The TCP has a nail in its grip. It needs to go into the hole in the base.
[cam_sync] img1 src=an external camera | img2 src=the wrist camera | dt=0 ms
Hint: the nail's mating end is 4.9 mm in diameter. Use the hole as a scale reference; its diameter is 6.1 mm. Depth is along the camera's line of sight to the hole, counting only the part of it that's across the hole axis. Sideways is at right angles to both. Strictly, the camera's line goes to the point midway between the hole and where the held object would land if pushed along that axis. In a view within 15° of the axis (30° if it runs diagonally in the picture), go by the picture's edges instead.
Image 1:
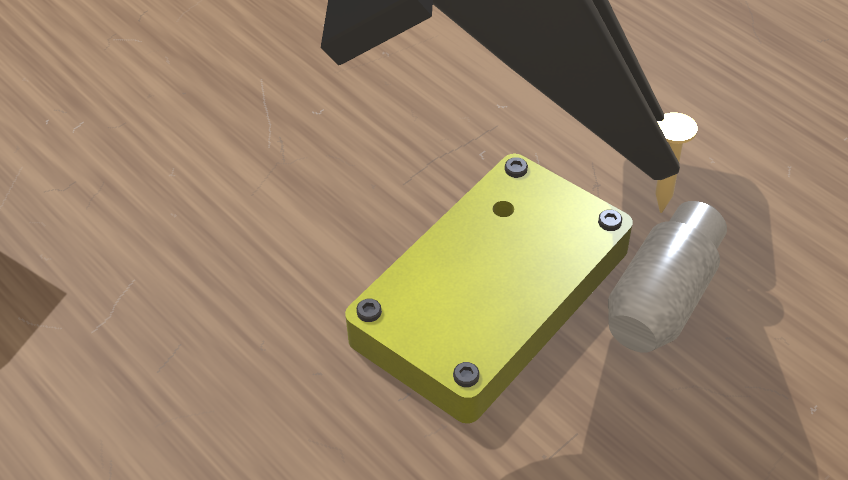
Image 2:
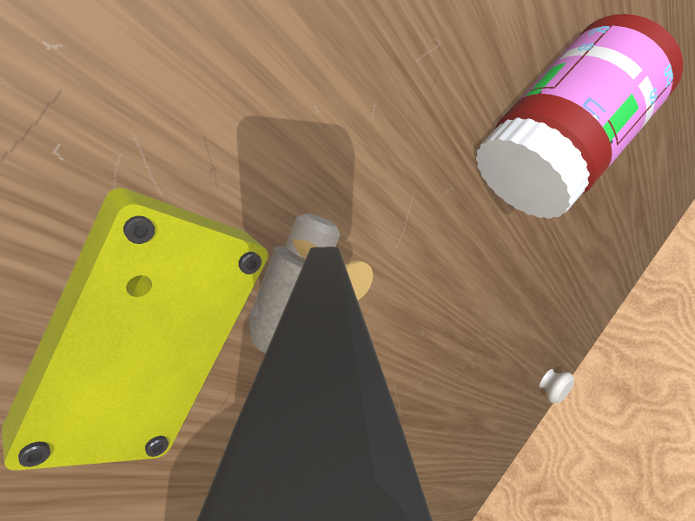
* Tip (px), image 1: [661, 212]
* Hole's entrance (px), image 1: [503, 208]
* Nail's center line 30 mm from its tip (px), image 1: [675, 130]
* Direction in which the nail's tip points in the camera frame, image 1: [0.02, 0.68, 0.73]
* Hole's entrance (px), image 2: [139, 286]
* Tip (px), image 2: [292, 239]
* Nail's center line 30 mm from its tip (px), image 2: [352, 280]
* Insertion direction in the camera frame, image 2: [-0.60, -0.42, 0.68]
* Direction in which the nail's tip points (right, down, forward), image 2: [-0.59, -0.37, 0.71]
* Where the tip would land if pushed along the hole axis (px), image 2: [290, 238]
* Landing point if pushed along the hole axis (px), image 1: [660, 215]

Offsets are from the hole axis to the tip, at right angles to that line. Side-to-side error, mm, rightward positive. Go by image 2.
38.0 mm

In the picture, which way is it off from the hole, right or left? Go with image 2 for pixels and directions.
right

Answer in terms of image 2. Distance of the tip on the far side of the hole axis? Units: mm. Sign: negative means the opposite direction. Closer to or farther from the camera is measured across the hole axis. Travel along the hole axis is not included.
+20.7

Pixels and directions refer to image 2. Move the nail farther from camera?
No

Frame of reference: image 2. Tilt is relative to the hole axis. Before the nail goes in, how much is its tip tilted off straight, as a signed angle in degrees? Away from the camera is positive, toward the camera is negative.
+3.2°
